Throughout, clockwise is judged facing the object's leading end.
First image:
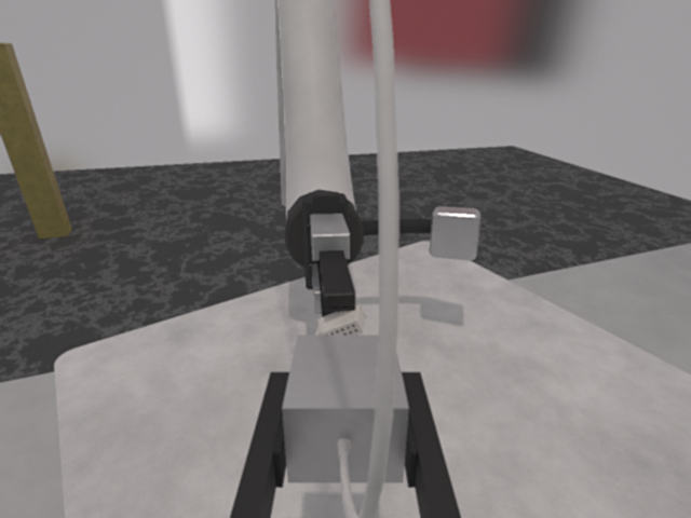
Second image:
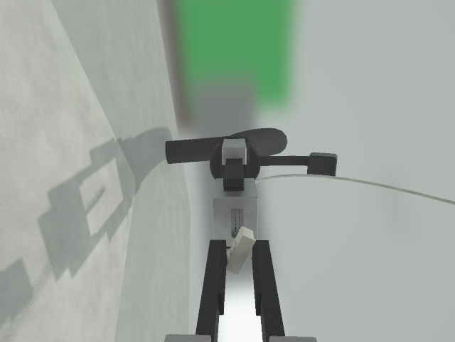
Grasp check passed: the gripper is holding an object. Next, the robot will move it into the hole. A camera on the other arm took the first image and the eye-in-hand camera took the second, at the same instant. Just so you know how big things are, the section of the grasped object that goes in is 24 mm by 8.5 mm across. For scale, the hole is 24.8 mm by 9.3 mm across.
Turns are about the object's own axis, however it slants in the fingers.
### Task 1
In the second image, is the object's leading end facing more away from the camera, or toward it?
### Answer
Away
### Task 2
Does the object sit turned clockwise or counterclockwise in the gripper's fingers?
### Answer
Counterclockwise
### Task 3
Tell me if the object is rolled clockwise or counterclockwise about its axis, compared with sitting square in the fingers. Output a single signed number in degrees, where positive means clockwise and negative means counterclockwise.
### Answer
-26.4
